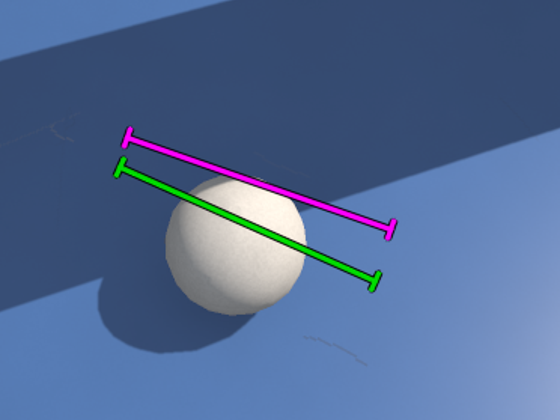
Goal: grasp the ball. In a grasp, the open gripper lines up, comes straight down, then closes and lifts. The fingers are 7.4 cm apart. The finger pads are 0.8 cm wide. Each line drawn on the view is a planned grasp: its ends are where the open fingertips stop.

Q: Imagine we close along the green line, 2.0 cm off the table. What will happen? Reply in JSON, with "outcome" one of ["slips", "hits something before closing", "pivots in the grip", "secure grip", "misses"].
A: {"outcome": "secure grip"}
